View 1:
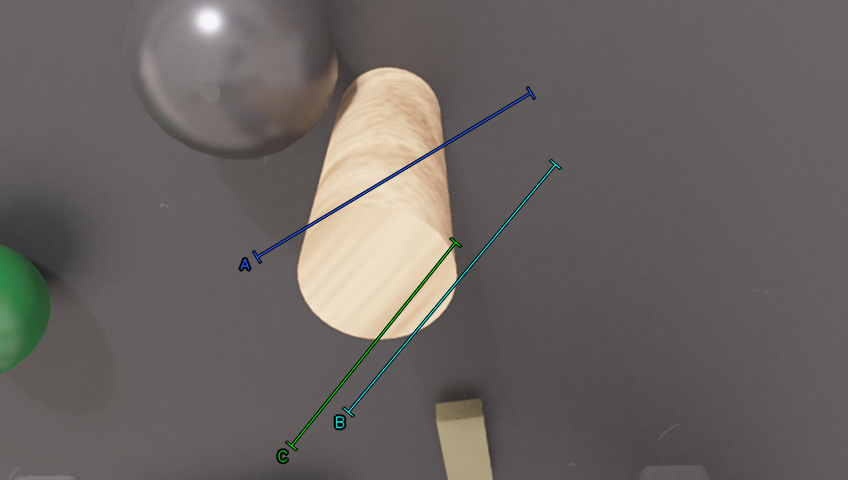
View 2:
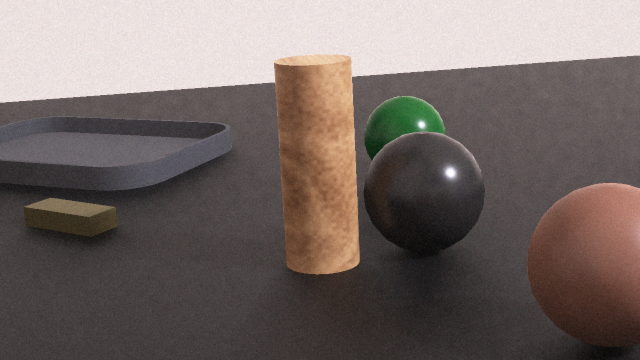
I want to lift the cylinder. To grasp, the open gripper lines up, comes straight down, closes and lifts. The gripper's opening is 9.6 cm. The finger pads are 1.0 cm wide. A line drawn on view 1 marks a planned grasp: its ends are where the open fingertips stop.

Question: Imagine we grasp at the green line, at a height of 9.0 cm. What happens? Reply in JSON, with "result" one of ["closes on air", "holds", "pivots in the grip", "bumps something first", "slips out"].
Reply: {"result": "bumps something first"}
